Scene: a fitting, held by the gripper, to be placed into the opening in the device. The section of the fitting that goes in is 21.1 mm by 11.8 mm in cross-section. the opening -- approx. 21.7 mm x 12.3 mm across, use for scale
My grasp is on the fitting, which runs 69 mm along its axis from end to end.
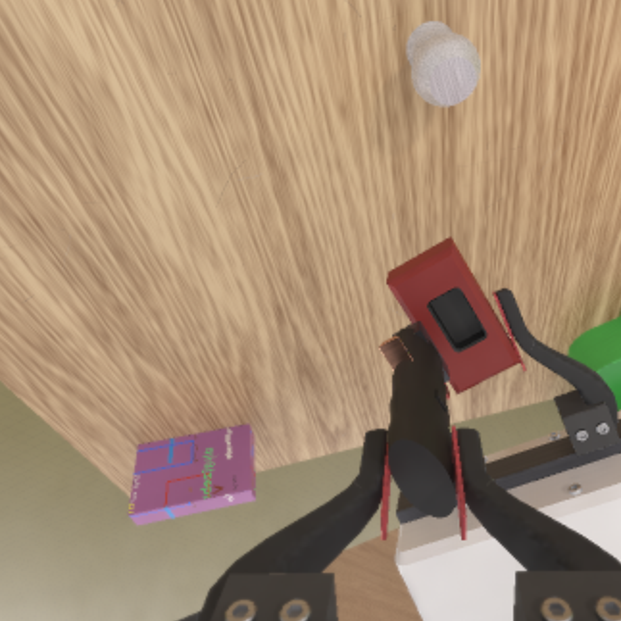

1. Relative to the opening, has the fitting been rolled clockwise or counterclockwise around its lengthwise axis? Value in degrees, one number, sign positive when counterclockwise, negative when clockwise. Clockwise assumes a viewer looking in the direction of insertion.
-1
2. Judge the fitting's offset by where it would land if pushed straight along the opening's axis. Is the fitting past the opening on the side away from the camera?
Yes
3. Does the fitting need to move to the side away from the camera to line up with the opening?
No
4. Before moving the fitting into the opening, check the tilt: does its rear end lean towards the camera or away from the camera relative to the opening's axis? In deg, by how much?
0°
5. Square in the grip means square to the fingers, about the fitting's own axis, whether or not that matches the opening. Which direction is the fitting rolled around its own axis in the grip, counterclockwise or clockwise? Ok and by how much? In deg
counterclockwise, 28°
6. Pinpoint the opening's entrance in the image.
(457, 320)
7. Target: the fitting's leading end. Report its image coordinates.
(420, 350)
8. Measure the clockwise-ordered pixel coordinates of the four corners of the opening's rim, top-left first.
(428, 304), (457, 288), (486, 336), (457, 351)
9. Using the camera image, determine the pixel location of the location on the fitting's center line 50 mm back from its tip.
(421, 431)
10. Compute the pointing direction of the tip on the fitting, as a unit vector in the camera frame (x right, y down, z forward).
[0.01, -0.32, 0.95]
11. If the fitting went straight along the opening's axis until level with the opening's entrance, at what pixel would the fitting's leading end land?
(420, 339)
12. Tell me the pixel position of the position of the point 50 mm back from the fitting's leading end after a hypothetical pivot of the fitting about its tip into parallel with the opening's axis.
(421, 431)
